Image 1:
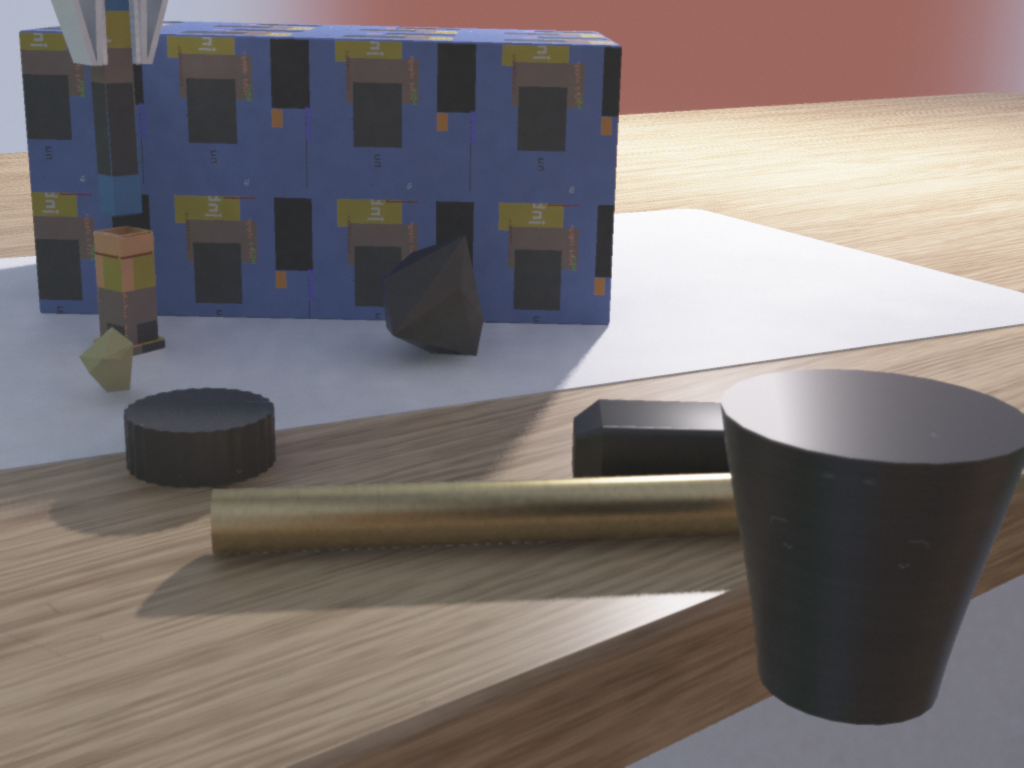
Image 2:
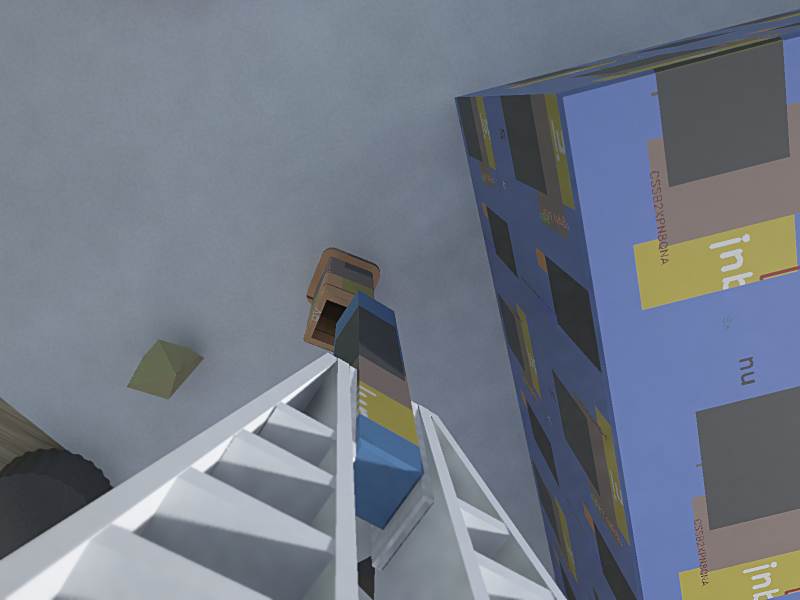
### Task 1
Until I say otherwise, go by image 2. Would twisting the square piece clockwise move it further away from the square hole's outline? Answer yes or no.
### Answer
Yes
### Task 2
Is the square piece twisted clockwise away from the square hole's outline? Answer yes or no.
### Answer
Yes
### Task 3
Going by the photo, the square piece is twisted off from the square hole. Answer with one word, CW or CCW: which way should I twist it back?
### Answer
CCW
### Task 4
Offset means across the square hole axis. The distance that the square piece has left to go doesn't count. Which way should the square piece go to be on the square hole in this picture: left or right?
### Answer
left
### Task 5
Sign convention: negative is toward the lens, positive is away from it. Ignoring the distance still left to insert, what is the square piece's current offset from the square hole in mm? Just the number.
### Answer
-3.9
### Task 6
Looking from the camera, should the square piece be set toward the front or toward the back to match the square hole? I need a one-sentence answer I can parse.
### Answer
It should be set toward the back.
